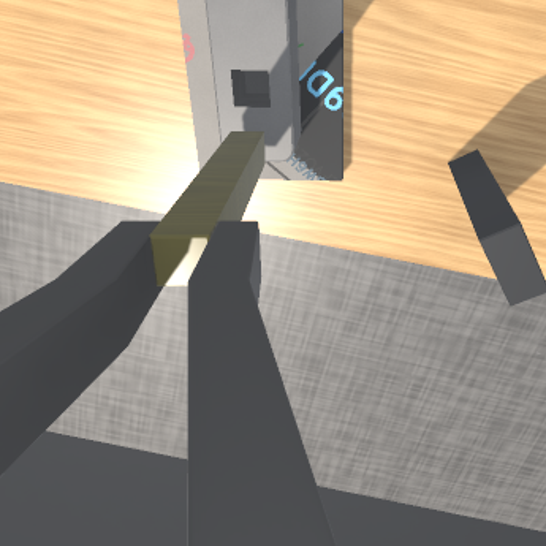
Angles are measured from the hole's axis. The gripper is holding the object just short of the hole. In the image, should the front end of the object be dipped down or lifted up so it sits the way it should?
up
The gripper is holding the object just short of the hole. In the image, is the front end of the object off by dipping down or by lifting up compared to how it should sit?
down
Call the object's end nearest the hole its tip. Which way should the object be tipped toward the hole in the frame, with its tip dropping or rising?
rising
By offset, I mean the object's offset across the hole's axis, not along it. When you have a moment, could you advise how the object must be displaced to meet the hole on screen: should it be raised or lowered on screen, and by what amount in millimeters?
Raised, 22.1 mm
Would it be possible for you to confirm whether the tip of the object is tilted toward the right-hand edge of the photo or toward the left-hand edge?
It is tilted toward the left-hand edge.
